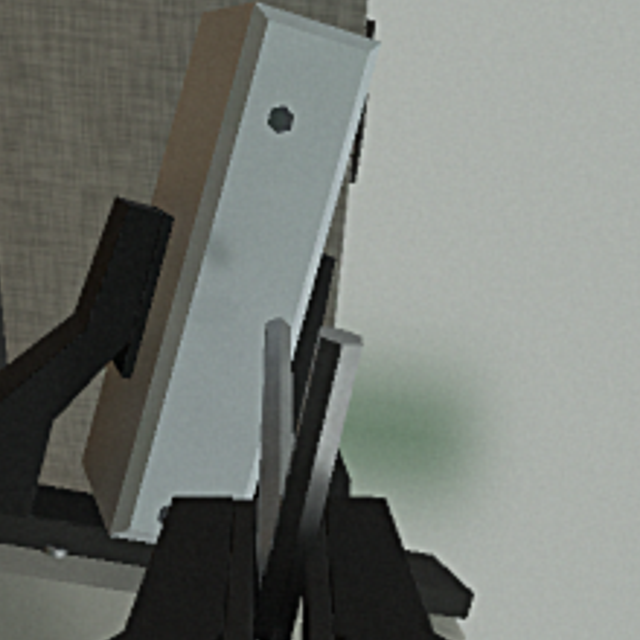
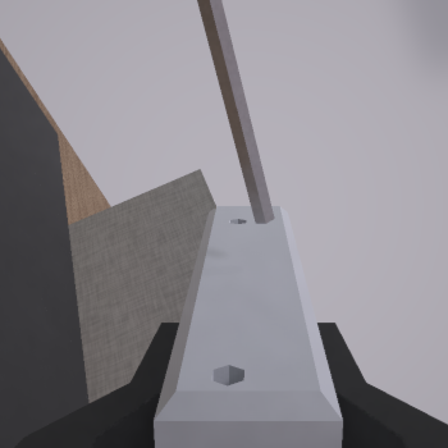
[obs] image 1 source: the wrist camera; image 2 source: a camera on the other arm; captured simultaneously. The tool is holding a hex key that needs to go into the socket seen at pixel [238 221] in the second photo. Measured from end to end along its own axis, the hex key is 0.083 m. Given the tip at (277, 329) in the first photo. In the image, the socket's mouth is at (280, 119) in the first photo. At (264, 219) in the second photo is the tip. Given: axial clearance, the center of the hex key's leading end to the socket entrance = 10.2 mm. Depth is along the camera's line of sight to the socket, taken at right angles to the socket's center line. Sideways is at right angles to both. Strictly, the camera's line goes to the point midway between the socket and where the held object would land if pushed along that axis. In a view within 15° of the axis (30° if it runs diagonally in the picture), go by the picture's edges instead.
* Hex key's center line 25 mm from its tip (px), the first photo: (277, 389)
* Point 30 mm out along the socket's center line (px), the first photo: (340, 128)
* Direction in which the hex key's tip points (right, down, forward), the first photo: [0.01, -0.28, 0.96]
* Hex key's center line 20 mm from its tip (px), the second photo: (239, 121)
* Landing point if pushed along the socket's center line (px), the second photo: (264, 269)
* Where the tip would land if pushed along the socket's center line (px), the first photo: (260, 316)

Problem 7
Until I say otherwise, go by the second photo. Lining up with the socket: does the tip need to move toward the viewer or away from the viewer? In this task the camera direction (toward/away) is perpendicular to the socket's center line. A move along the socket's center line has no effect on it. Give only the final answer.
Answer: Away

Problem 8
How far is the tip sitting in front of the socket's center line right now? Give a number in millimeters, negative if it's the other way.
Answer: +32.1

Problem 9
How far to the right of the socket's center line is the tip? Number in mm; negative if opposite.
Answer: +5.8

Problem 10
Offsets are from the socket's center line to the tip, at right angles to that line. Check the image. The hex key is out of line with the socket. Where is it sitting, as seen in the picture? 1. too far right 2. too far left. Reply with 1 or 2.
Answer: 1

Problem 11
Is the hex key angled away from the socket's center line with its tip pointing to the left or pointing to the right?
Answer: Right

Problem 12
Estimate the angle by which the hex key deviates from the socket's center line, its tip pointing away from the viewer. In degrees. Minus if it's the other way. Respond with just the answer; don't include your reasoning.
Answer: +11

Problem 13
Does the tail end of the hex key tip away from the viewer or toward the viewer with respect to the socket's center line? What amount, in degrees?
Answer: Toward, 11 degrees

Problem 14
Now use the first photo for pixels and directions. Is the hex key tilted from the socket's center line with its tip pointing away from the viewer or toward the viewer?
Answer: Away

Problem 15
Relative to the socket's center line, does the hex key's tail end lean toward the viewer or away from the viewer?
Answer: Toward
